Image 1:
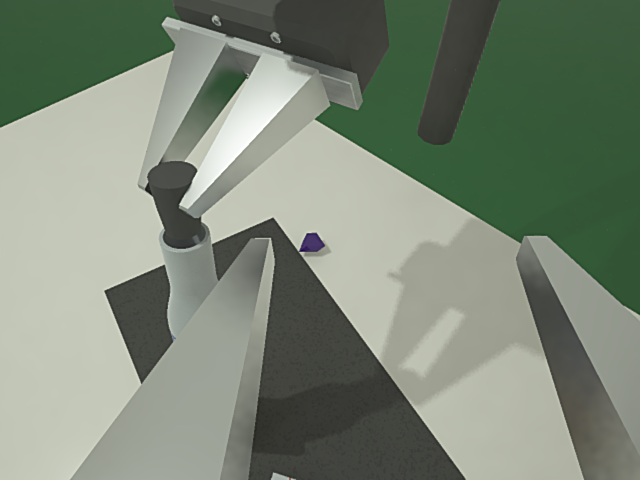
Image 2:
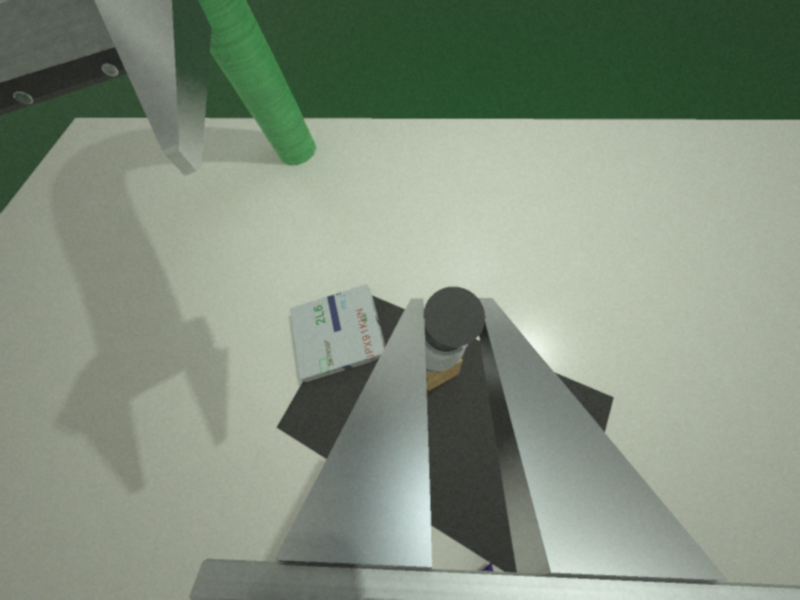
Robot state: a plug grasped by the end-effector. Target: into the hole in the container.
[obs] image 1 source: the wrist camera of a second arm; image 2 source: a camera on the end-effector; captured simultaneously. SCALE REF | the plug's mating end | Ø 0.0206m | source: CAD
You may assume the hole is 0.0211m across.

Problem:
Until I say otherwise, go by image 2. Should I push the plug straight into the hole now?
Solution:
Yes. It's lined up and straight, so guide it straight in.
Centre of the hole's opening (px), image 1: (184, 234)
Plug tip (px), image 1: (183, 227)
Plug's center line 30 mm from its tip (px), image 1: (173, 177)
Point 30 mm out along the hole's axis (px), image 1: (174, 185)
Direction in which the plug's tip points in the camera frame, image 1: [-0.06, 0.73, 0.68]
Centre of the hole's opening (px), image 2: (445, 329)
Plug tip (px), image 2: (446, 328)
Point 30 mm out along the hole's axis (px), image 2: (452, 318)
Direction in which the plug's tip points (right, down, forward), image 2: [0.06, 0.23, 0.97]
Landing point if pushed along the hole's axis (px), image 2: (445, 329)
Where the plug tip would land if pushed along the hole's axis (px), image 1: (184, 234)
